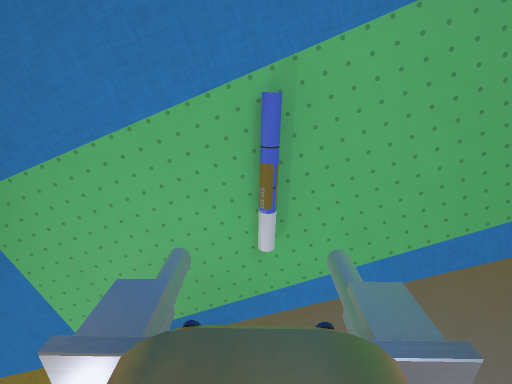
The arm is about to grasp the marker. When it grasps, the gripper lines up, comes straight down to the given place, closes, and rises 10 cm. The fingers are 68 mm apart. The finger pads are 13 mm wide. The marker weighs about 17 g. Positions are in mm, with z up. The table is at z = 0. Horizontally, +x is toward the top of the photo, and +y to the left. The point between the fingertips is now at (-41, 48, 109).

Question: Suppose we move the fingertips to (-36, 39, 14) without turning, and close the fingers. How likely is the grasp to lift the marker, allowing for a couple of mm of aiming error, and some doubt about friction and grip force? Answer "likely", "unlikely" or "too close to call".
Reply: unlikely
